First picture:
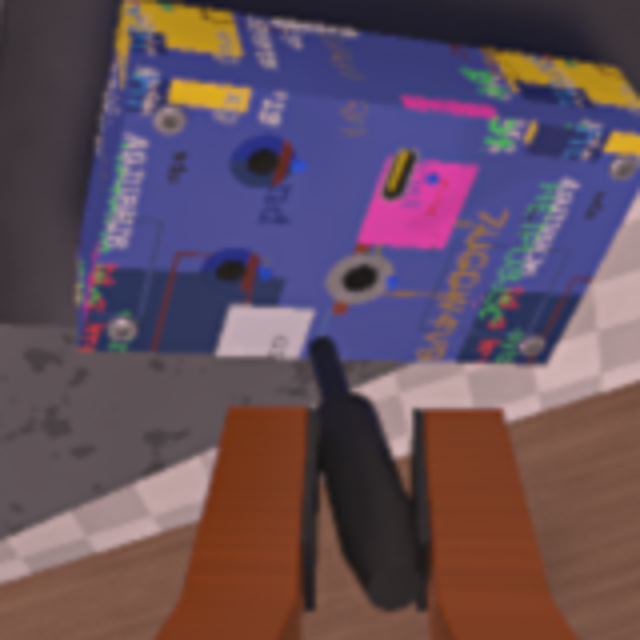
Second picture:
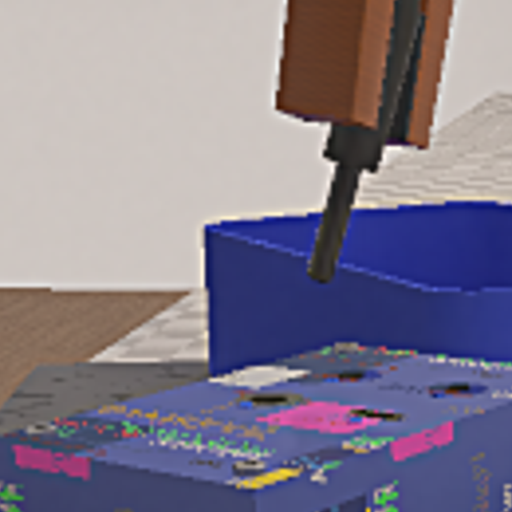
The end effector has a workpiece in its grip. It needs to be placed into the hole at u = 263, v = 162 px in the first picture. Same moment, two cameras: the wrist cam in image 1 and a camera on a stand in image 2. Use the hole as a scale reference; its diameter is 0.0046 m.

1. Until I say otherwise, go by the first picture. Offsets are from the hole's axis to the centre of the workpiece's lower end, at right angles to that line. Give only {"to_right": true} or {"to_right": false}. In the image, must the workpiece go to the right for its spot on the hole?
{"to_right": false}
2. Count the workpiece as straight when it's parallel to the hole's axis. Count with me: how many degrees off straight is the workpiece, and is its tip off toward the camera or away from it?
17 degrees, away from the camera.
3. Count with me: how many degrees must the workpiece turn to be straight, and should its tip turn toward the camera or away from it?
17 degrees, toward the camera.
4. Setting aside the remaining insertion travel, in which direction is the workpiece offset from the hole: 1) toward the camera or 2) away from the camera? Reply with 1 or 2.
2
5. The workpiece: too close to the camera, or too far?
Too far
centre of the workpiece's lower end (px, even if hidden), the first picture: [321, 346]
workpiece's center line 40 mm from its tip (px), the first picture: [380, 542]
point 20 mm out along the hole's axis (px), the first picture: [288, 261]
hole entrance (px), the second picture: [457, 389]
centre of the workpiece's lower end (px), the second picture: [318, 280]
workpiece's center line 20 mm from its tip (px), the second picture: [354, 150]
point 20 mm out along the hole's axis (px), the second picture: [455, 255]
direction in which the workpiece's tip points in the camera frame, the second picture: [-0.27, 0.91, 0.32]
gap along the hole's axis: 16.4 mm
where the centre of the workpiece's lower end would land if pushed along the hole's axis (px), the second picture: [322, 388]
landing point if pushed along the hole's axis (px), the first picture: [299, 264]
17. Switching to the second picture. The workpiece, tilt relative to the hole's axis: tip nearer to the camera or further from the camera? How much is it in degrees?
further, 5 deg
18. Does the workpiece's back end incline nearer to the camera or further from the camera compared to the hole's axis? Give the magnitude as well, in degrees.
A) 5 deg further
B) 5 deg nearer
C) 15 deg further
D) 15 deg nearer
B
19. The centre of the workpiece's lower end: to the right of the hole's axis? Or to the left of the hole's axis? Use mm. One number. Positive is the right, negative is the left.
-20.2
